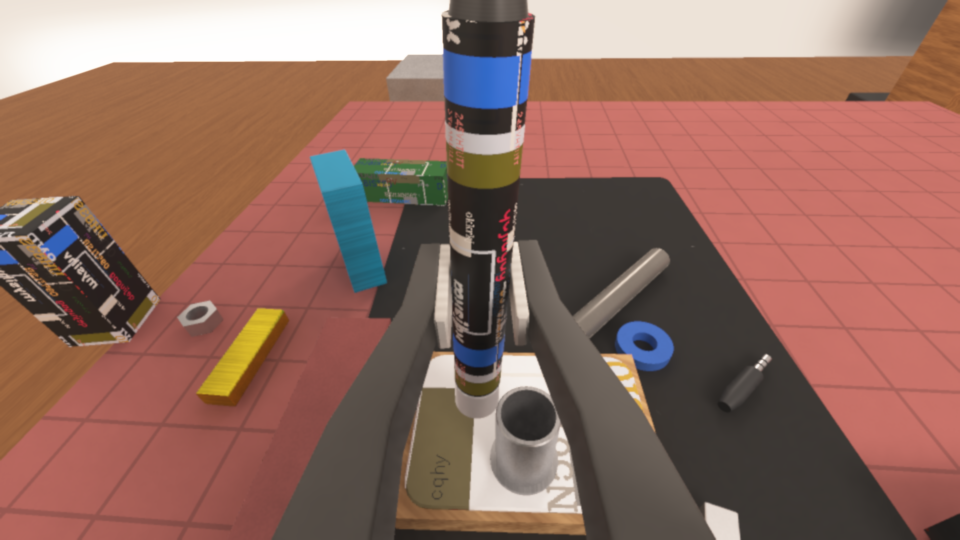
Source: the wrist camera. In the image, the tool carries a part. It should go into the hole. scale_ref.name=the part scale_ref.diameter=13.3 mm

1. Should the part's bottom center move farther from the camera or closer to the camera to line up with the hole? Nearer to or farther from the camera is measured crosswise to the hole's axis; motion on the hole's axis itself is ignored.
closer

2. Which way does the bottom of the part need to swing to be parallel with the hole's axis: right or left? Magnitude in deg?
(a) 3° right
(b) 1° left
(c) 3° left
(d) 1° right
a

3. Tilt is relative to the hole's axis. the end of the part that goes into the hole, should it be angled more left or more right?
right

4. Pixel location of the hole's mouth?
(528, 414)

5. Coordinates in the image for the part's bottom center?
(477, 400)

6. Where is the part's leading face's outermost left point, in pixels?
(458, 399)

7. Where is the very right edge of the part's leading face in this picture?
(495, 401)

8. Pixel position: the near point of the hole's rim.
(529, 441)

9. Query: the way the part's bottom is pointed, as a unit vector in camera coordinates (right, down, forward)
[-0.03, 0.75, 0.66]

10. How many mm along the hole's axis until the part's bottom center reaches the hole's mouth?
2 mm

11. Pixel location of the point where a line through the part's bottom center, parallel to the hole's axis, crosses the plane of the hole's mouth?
(477, 403)
